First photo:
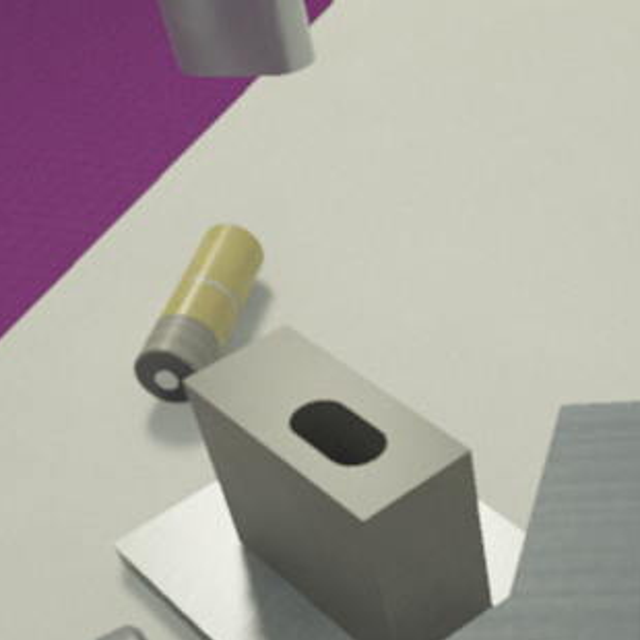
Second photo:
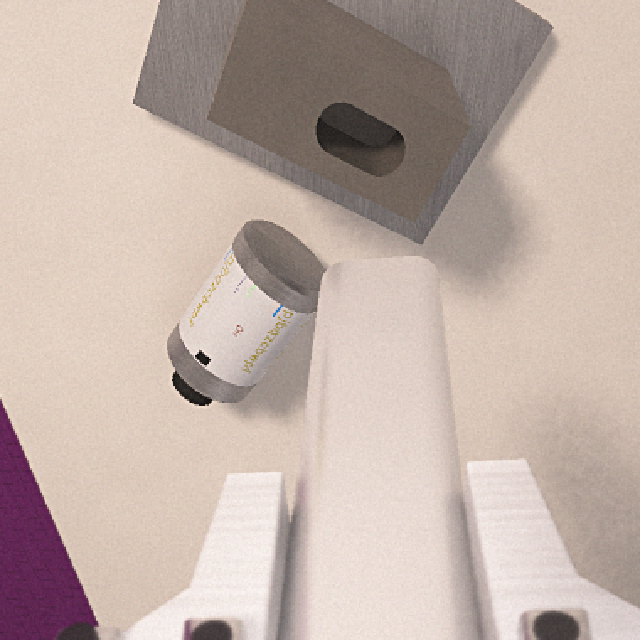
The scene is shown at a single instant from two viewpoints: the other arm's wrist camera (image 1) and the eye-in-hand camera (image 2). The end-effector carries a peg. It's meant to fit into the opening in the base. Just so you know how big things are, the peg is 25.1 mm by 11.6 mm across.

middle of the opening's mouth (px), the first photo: [337, 432]
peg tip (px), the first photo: [247, 62]
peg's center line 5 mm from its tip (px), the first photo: [239, 33]
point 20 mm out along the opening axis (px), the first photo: [320, 360]
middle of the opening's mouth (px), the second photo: [360, 140]
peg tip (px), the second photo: [379, 285]
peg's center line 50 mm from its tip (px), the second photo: [378, 425]
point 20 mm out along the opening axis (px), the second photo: [364, 167]
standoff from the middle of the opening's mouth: 84.4 mm
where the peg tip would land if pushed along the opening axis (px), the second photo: [361, 141]
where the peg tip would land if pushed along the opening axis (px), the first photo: [337, 432]

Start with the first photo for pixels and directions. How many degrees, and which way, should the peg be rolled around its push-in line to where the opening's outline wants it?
31° clockwise.

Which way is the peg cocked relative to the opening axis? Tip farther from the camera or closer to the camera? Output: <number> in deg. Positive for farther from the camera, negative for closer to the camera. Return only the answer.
-4

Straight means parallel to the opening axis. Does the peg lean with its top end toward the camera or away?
away

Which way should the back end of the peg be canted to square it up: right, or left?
It should be canted right.

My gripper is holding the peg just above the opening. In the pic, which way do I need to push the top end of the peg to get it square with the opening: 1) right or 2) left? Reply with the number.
1
